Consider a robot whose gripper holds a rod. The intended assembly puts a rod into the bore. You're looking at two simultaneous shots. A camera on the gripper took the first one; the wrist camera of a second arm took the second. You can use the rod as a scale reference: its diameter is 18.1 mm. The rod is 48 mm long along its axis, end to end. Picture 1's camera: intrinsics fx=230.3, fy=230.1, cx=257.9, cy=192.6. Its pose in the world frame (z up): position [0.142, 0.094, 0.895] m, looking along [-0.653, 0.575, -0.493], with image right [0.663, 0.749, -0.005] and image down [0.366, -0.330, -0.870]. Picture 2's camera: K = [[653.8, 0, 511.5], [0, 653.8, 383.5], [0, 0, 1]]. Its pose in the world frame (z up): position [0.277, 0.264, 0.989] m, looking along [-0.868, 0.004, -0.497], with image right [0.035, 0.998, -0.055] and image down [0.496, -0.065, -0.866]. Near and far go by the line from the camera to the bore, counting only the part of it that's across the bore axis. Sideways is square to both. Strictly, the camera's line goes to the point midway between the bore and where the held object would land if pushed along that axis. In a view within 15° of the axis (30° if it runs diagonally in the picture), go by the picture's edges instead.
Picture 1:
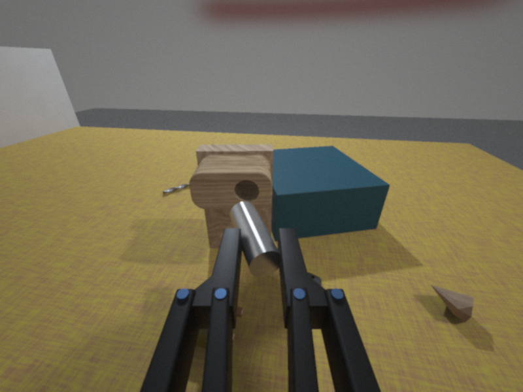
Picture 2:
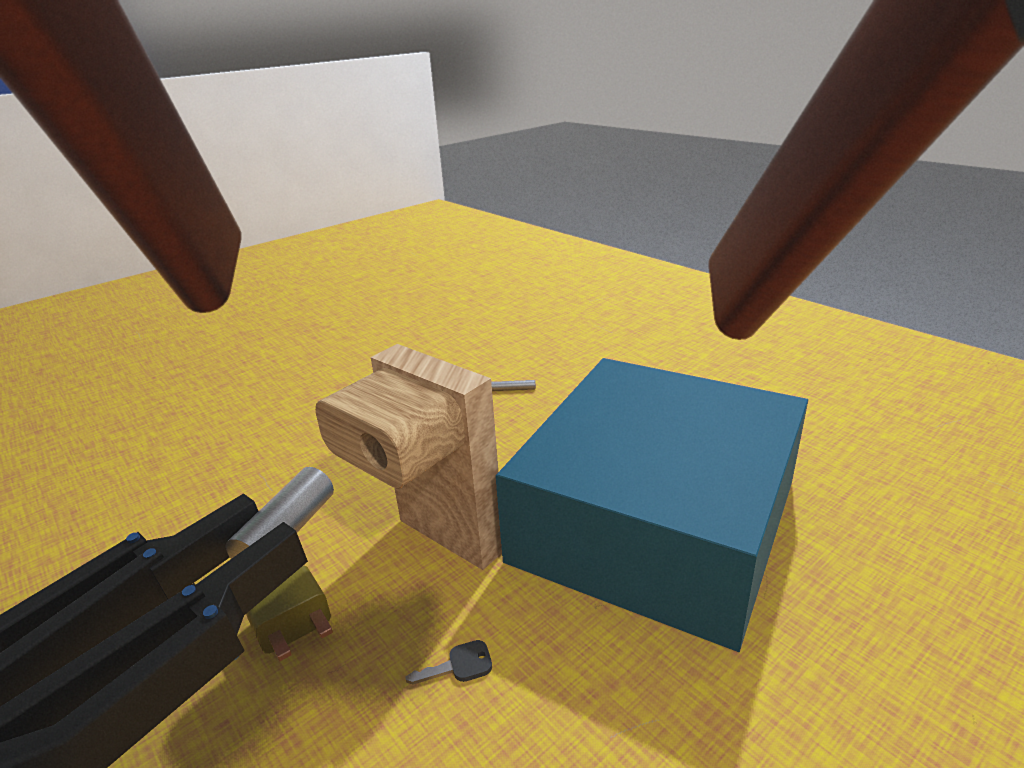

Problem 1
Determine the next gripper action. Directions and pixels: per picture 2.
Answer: Swing the rod's back end 12° toward the top of the picture and 14° further from the camera, pivoting on its tip. Move the rod 0.0015 m toward the bottom of the picture. Then push it straight in.
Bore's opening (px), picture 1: (246, 191)
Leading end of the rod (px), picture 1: (242, 212)
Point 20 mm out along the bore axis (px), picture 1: (245, 204)
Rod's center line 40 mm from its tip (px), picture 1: (261, 253)
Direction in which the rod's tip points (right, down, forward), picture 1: [-0.31, -0.48, 0.82]
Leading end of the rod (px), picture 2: (316, 482)
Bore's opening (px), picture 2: (373, 451)
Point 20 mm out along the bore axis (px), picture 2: (340, 472)
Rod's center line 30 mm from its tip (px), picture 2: (274, 526)
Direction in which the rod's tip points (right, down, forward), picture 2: [0.37, -0.49, 0.79]
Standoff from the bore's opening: 0.0322 m
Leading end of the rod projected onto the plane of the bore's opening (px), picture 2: (371, 449)
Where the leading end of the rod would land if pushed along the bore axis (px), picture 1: (245, 190)
